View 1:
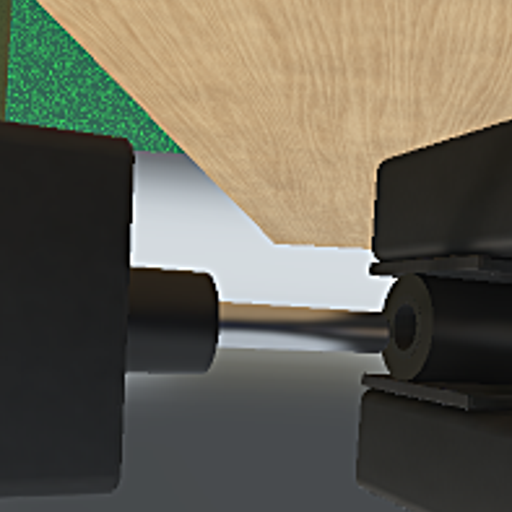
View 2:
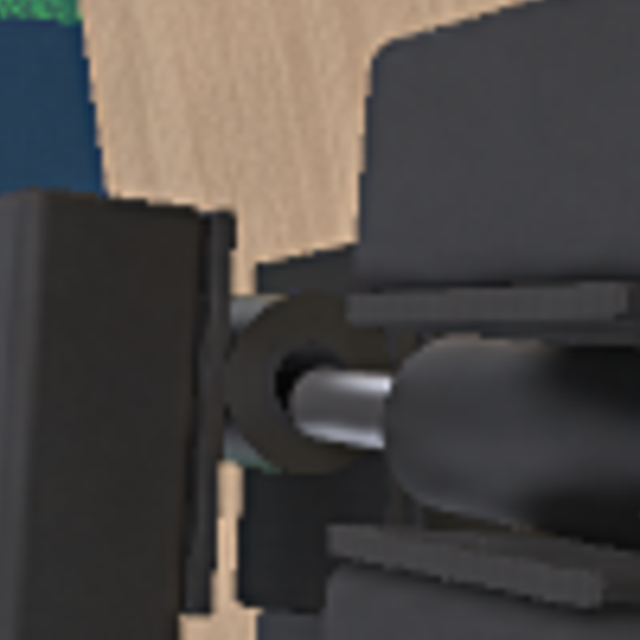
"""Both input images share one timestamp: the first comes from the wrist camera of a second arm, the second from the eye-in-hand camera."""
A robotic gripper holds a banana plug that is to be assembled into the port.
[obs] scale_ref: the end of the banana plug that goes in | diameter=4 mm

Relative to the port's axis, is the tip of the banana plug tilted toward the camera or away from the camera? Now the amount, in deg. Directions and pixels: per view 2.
1° away
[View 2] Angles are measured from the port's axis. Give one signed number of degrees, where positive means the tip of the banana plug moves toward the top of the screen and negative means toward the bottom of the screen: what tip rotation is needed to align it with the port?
-2
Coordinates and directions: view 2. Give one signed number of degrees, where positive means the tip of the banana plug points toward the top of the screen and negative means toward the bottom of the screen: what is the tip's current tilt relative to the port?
2
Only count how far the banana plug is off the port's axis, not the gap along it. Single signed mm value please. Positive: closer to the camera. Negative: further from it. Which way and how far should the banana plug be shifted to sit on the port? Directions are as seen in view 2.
-0.8
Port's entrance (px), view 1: (405, 327)
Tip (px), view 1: (383, 333)
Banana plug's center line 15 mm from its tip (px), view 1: (235, 325)
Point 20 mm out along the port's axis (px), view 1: (206, 313)
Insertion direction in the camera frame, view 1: [0.87, 0.05, 0.49]
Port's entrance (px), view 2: (311, 383)
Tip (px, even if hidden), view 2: (319, 402)
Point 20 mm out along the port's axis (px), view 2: (472, 390)
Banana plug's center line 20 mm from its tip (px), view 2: (480, 426)
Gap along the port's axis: 2.9 mm
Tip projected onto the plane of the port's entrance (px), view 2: (298, 401)
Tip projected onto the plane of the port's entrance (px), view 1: (410, 334)
